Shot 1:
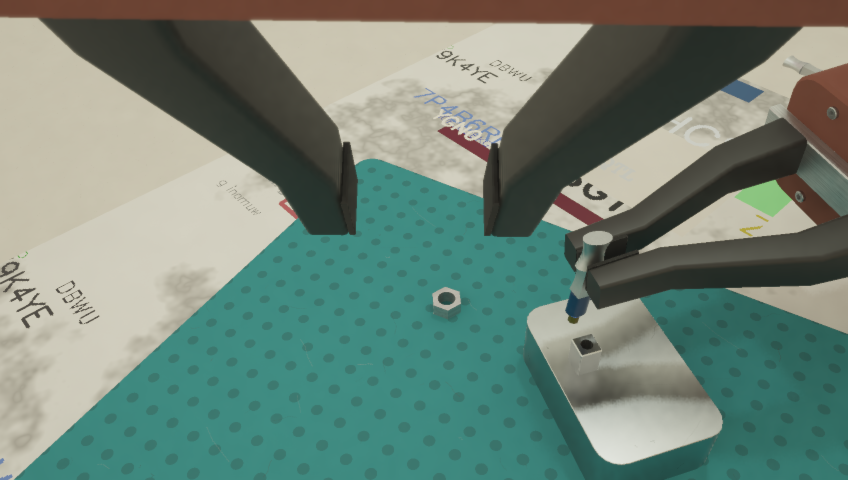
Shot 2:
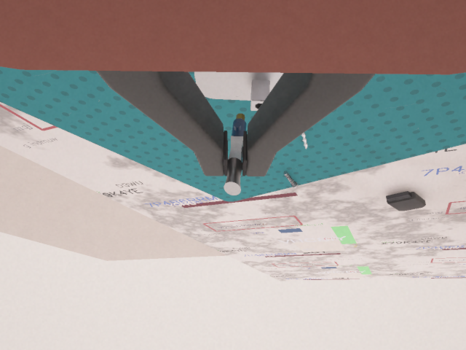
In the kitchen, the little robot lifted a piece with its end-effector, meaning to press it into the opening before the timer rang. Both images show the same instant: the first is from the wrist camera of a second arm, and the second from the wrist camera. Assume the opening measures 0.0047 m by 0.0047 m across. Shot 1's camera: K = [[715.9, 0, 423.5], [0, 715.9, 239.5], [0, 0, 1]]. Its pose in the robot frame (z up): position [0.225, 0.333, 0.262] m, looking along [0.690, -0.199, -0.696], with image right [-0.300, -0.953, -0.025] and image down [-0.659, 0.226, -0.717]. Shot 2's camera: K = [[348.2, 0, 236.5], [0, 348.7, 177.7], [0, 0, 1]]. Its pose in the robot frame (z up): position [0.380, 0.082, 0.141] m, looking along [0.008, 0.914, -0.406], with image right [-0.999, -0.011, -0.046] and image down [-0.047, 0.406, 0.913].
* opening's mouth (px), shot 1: (586,344)
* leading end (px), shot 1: (572,320)
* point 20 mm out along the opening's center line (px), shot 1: (594,311)
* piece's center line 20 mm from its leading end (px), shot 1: (584,283)
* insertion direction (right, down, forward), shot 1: [0.02, 0.72, 0.70]
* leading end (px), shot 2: (240,115)
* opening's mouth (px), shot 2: (259,106)
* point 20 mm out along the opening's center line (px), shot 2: (259,141)
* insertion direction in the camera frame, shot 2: [0.05, -0.91, 0.41]
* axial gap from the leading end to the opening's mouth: 5 mm
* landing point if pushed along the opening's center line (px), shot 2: (241,107)
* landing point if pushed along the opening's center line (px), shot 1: (571,328)
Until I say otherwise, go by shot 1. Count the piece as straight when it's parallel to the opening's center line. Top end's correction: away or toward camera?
toward
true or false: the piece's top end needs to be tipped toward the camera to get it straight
true
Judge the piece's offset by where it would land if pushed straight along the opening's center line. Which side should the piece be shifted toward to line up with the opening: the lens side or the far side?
the lens side
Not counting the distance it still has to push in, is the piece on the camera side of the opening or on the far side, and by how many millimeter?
On the far side, 6 mm.
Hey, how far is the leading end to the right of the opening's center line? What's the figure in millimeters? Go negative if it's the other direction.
-7
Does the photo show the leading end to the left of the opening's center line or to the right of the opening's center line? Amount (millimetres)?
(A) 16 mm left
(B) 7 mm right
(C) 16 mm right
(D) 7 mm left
D
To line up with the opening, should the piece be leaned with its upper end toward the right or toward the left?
Its upper end should be leaned toward the left.
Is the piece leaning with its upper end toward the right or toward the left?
Its upper end is leaning toward the right.
